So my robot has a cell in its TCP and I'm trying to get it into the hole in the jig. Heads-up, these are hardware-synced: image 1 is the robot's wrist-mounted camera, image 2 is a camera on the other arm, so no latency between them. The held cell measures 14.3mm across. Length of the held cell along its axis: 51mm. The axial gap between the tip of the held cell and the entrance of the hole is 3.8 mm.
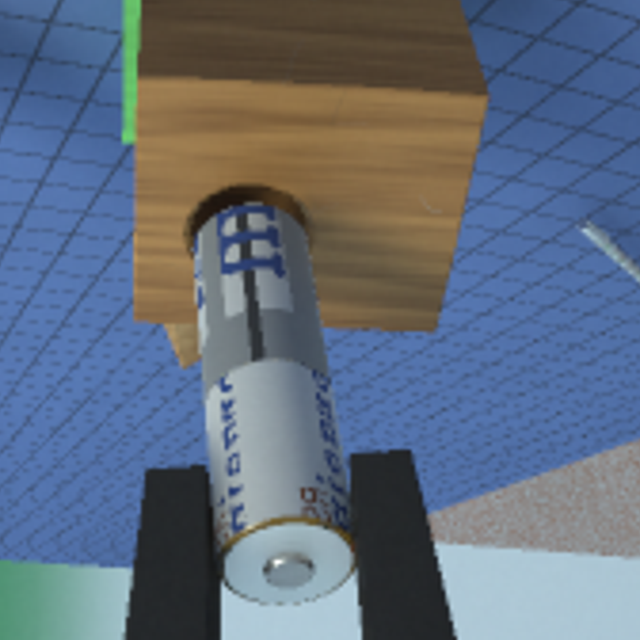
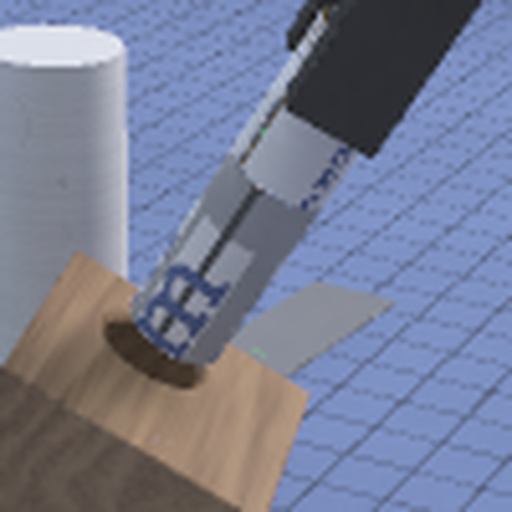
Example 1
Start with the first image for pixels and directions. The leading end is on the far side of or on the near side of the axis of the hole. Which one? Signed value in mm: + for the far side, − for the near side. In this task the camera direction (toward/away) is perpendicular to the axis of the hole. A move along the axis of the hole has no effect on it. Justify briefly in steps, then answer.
The first image: leading end at (250, 247), hole at (249, 234)
The second image: leading end at (174, 331), hole at (154, 348)
Let g be the gap along the axis, d the offset away from the first image's camera, and s the offset to the right in the first image
s ≈ 0.0 mm
In the first image it looks 1.6 mm out along the axis: 0.64 g + 0.77 d = 1.6
In the second image it looks 3.4 mm out along the axis: 0.9 g - 0.06 d - 0.44 s = 3.4
Solving: g = 3.7 mm, d = -1.0 mm
So: -1.0

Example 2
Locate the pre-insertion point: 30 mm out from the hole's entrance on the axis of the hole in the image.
(258, 406)

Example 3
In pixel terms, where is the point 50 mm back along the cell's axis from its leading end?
(288, 565)

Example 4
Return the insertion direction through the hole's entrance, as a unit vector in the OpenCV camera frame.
[0.00, -0.79, 0.61]

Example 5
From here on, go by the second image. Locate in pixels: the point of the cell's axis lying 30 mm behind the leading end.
(288, 162)

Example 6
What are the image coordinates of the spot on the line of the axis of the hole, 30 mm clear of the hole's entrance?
(263, 175)

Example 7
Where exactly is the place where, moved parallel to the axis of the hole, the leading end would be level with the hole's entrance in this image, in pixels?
(160, 352)

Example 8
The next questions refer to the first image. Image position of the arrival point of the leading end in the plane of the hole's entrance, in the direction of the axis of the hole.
(249, 228)

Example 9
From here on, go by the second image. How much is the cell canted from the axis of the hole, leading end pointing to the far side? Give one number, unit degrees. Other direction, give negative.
2

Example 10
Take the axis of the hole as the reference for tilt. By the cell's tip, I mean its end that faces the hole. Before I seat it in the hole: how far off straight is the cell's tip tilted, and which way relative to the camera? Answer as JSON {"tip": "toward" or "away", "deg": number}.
{"tip": "away", "deg": 2}
